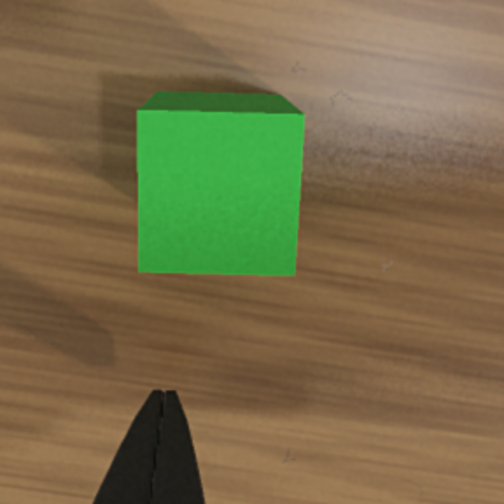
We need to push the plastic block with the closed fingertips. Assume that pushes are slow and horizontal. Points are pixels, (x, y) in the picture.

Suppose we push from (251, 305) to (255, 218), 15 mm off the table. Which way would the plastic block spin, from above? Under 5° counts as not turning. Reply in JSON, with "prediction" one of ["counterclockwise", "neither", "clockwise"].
{"prediction": "counterclockwise"}
